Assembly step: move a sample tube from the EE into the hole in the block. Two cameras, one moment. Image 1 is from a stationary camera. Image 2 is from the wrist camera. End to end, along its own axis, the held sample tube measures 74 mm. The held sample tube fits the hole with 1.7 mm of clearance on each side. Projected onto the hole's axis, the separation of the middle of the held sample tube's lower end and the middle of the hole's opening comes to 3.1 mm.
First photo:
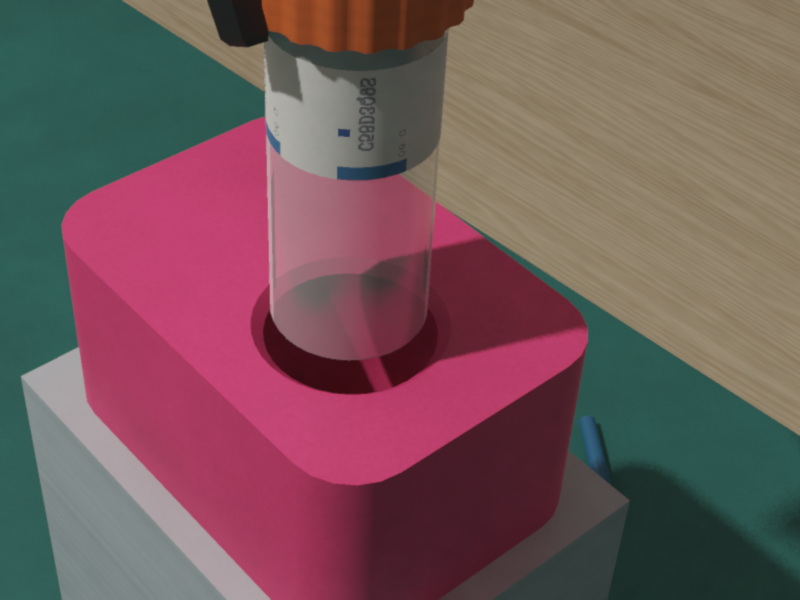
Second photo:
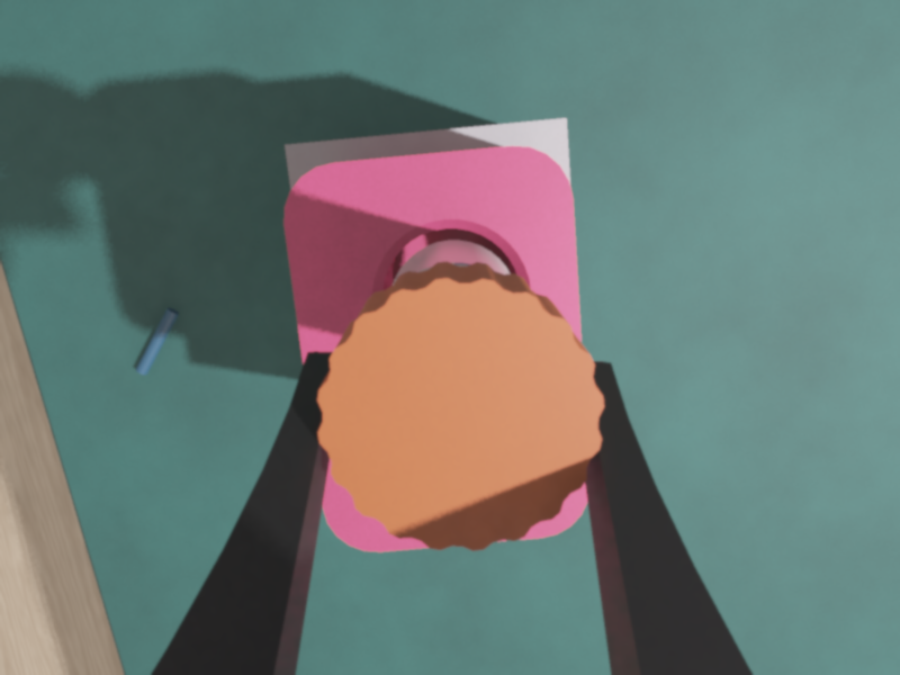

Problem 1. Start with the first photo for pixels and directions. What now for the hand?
It's lined up and straight, so guide it straight in.
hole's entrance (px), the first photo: (350, 322)
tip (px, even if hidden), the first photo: (348, 309)
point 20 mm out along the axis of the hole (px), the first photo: (353, 228)
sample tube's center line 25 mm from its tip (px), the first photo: (352, 187)
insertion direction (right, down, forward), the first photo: [-0.04, 0.74, 0.68]
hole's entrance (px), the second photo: (451, 299)
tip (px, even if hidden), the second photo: (453, 302)
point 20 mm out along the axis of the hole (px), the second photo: (452, 318)
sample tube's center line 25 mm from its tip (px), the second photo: (455, 328)
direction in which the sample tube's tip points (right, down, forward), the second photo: [-0.01, -0.22, 0.98]
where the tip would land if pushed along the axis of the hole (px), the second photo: (453, 300)
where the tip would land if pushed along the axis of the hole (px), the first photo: (348, 323)
